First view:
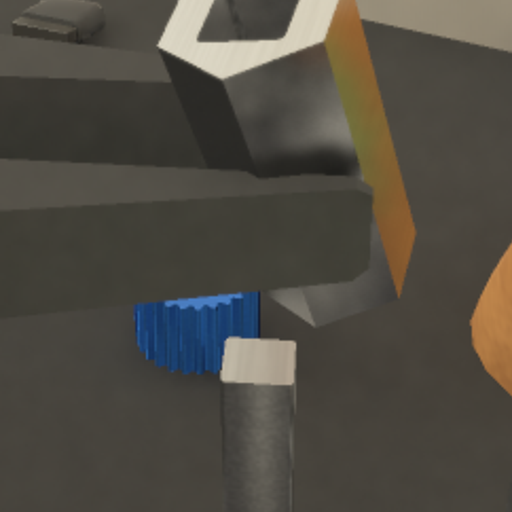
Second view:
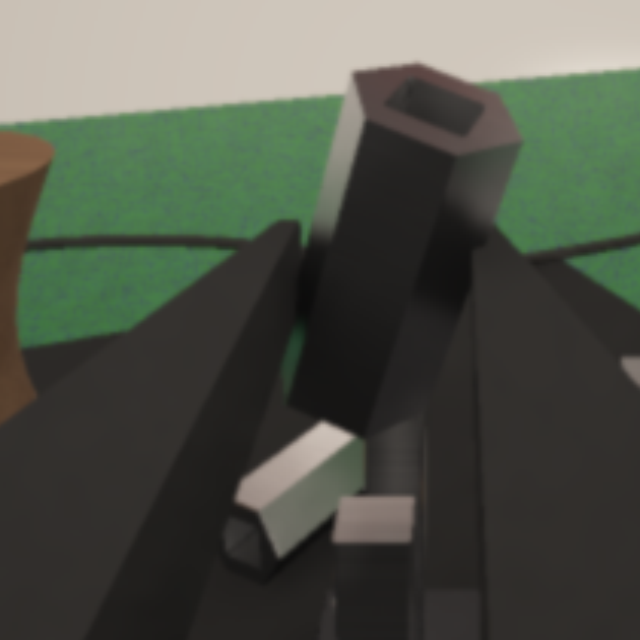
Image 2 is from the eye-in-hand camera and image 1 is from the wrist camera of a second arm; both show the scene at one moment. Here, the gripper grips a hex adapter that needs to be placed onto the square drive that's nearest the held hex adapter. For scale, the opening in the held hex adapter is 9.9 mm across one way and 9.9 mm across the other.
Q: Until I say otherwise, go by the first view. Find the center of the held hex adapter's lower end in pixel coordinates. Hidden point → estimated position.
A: [336, 262]

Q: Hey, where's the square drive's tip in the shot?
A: [258, 360]

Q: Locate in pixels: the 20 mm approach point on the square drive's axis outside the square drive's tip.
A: [258, 234]

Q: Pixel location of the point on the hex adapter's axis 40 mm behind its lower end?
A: [256, 23]

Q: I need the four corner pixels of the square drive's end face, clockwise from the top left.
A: [226, 337], [296, 341], [293, 385], [220, 381]

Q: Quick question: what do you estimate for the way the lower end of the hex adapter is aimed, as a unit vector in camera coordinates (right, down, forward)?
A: [0.35, 0.67, 0.65]

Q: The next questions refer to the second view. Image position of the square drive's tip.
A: [374, 518]

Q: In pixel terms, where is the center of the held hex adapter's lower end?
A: [351, 380]

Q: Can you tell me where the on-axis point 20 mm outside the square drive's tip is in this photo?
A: [371, 371]

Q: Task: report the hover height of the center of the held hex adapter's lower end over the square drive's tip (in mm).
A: 13.9 mm

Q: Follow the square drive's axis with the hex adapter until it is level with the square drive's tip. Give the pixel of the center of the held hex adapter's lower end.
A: [353, 474]

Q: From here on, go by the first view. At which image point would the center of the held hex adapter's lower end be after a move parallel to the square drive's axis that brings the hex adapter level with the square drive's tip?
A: [333, 348]

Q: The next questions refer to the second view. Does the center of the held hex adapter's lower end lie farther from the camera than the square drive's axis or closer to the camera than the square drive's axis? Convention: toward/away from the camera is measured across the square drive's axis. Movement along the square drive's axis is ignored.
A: farther

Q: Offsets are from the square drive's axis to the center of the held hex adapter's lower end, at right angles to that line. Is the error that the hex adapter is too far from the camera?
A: Yes

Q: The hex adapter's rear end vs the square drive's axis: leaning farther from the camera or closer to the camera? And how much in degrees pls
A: closer, 16°

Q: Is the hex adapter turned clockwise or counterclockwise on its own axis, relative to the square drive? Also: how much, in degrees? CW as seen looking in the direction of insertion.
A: clockwise, 15°

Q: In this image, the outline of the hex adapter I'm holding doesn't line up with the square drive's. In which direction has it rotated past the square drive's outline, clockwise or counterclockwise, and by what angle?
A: Clockwise, 15°.
